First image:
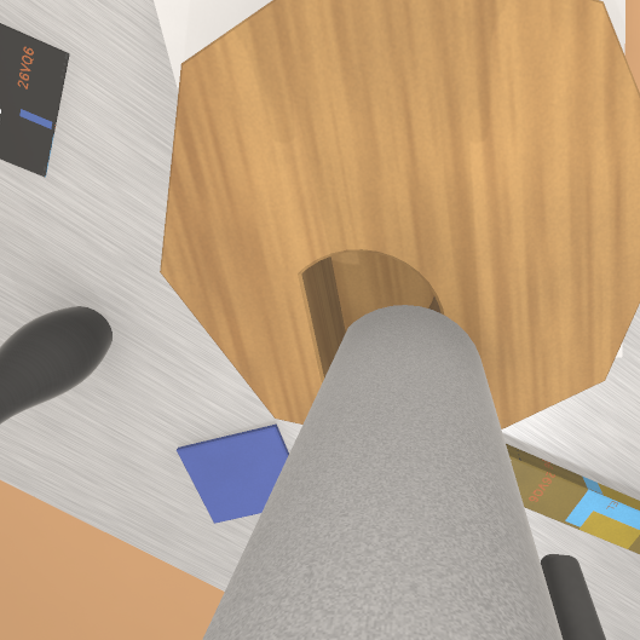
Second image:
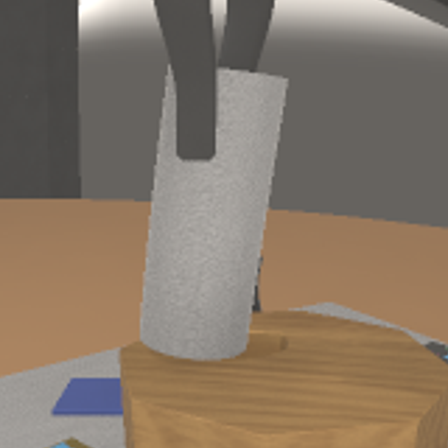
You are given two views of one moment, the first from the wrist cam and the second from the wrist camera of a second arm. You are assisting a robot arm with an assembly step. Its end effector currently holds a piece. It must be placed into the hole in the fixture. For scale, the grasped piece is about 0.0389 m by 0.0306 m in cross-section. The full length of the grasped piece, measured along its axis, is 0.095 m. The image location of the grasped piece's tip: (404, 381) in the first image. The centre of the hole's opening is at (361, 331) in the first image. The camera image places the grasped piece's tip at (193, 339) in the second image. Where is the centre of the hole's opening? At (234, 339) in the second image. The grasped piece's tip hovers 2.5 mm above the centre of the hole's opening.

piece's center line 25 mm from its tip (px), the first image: (400, 429)
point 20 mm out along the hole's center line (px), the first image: (352, 371)
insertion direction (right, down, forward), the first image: [0.00, -0.36, 0.93]
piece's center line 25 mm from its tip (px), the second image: (201, 272)
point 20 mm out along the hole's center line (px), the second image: (234, 287)
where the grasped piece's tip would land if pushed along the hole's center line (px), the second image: (193, 345)
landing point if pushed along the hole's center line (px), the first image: (405, 376)
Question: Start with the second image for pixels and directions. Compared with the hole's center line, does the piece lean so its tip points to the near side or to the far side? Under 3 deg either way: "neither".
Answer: neither
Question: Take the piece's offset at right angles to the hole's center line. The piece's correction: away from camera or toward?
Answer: Away from the camera.
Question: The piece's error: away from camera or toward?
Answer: Toward the camera.
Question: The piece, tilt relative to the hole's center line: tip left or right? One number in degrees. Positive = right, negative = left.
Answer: -6.8
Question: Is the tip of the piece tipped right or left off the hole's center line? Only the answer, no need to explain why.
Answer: left
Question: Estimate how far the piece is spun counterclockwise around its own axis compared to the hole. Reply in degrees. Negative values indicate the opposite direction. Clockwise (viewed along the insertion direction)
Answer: 1.9
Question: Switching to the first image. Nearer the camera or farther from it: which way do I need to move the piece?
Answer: Nearer the camera.
